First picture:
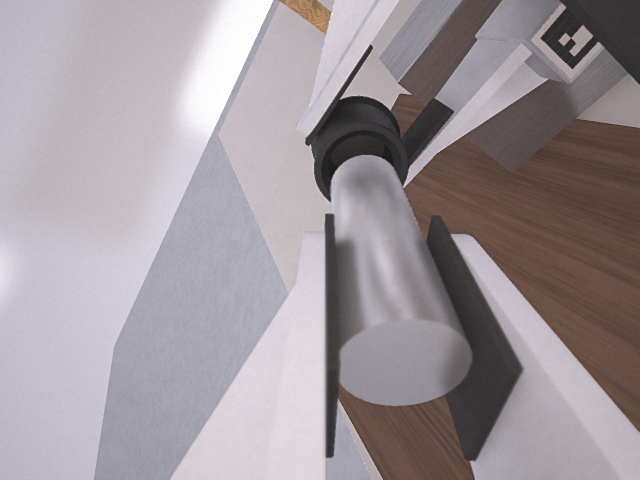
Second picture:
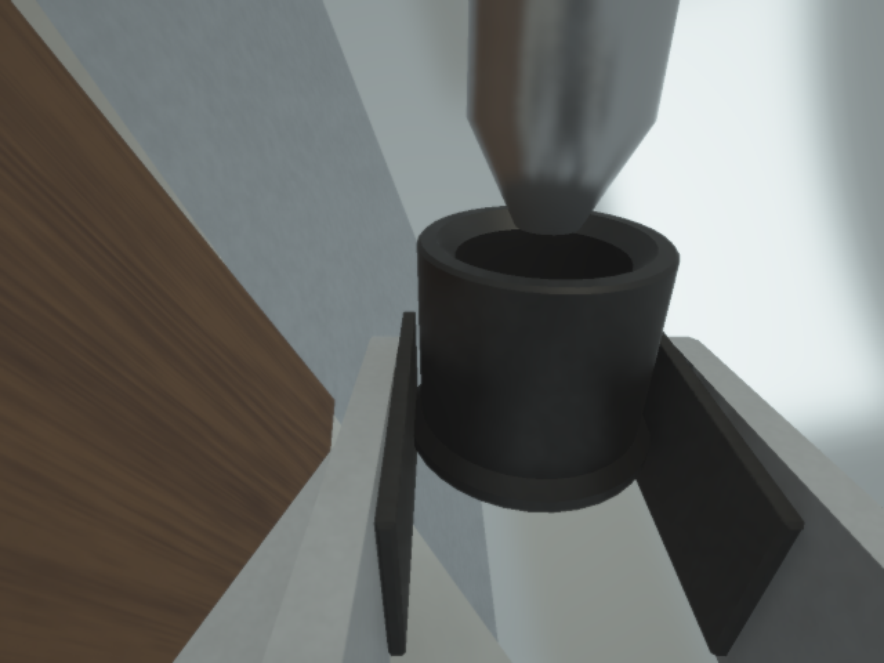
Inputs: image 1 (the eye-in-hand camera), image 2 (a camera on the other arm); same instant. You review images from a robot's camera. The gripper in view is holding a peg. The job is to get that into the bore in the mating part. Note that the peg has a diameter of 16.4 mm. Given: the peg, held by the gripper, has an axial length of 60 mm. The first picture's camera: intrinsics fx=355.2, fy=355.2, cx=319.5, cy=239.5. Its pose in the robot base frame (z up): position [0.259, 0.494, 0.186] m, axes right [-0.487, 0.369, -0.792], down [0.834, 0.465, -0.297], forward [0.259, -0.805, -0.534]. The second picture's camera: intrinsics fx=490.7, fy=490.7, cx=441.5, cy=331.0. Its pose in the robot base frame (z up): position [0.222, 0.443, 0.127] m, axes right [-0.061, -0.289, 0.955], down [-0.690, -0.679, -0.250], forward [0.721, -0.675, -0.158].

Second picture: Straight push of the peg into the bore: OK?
Yes. It's lined up and straight, so slide it straight in.
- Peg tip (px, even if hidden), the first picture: (361, 171)
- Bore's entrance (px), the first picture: (361, 170)
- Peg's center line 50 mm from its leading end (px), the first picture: (389, 305)
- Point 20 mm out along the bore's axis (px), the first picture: (368, 205)
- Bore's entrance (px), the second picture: (543, 237)
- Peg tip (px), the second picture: (547, 224)
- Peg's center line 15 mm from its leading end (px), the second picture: (565, 49)
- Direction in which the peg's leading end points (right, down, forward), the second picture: [0.00, 0.87, 0.49]
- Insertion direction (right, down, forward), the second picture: [0.00, 0.87, 0.49]
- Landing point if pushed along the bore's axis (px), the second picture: (545, 237)
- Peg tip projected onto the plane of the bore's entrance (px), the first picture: (360, 169)

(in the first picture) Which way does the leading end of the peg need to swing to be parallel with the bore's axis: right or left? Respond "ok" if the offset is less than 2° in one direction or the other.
ok
